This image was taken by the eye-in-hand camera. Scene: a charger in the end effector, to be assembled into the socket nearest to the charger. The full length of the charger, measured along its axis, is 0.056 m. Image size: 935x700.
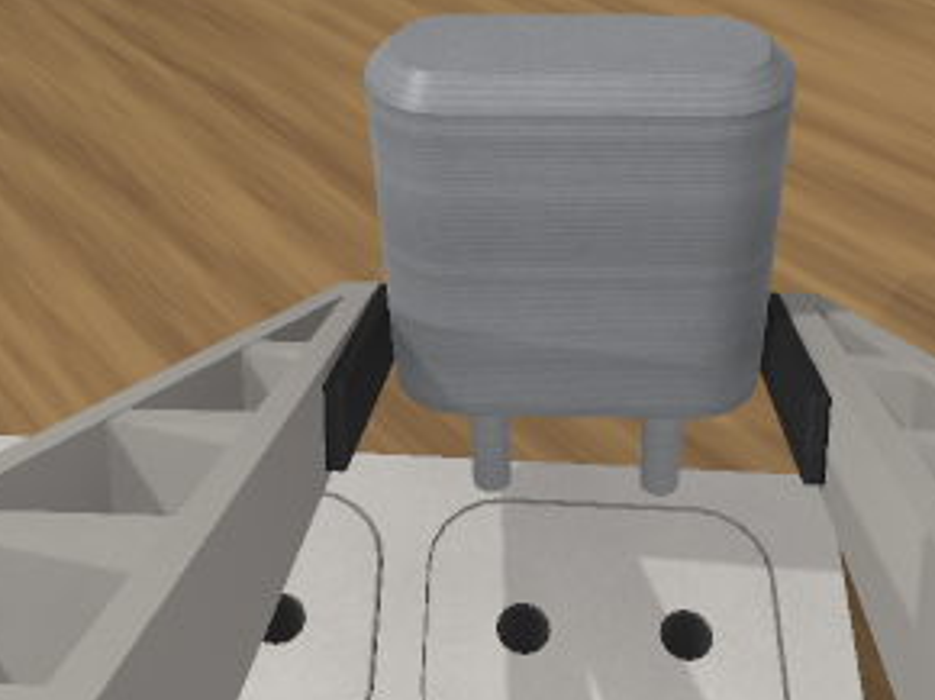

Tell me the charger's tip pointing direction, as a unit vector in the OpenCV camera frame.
[0.02, 0.78, 0.63]
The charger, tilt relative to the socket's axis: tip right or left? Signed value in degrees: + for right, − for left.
+10
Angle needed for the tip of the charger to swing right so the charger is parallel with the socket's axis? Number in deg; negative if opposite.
-10
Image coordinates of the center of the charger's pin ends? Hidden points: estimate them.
x=575, y=483
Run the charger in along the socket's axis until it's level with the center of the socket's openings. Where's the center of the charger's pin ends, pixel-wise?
x=563, y=530
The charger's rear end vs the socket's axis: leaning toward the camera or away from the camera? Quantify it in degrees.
away, 11°
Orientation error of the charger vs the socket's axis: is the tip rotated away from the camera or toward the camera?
toward
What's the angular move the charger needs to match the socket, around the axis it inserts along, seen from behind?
3 degrees counterclockwise
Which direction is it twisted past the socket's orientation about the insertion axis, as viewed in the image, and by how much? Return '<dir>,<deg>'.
clockwise,3
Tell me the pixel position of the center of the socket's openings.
x=605, y=631
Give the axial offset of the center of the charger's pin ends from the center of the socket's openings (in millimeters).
11.7 mm
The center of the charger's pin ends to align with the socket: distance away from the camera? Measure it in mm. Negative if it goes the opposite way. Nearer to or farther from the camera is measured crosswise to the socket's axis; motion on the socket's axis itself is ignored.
-10.9
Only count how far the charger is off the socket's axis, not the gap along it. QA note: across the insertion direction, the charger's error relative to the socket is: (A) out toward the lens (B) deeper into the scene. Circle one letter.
B
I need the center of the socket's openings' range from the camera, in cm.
15.7 cm
